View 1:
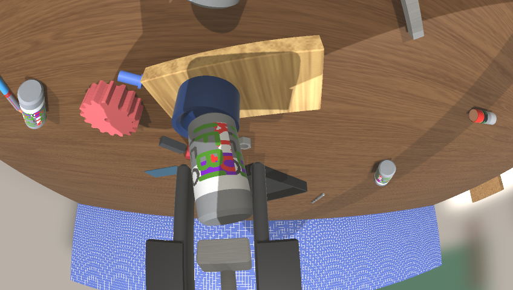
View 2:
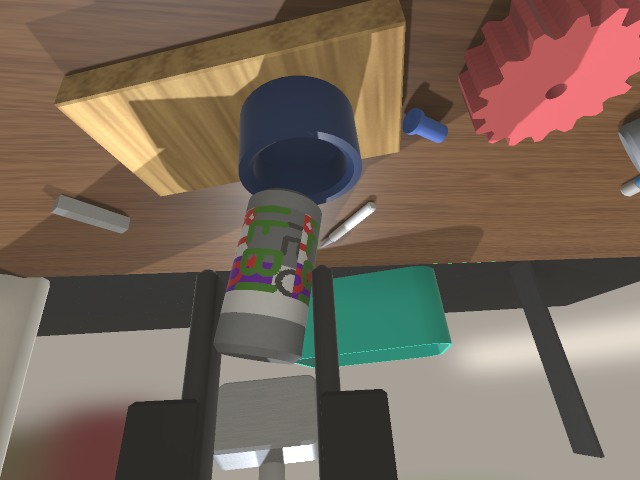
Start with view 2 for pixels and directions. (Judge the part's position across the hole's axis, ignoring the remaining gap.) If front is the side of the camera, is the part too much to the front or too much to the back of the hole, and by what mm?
Too much to the back, 10.0 mm.
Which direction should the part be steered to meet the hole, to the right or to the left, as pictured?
It should be steered to the right.
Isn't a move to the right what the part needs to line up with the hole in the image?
Yes
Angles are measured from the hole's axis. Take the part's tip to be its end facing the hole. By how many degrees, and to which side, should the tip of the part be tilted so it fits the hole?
12° to the left
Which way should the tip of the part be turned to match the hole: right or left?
Left
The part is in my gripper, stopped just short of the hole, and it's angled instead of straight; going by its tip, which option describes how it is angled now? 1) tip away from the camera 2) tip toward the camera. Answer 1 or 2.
2
